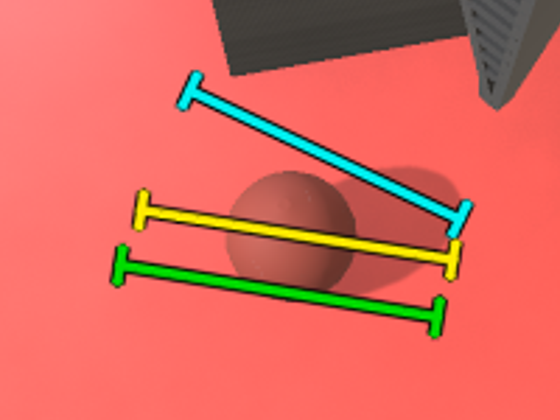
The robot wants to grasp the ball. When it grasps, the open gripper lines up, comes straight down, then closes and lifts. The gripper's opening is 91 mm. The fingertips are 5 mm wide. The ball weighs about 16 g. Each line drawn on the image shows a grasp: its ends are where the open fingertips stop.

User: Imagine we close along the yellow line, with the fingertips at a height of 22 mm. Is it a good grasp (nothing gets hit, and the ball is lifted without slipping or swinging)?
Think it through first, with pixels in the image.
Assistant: Open fingertips: (141, 210) and (452, 259)
Way in: clear.
The fingers overlap it by 15 mm from their tips.
Width at the pads: 35 mm
Once gripped, the pads press on it about 10° from head-on.
Weight: about 16 g
Center of mass: (291, 236), 1 mm horizontally from the middle of where it's gripped
The pads can hold that.
Answer: Yes.
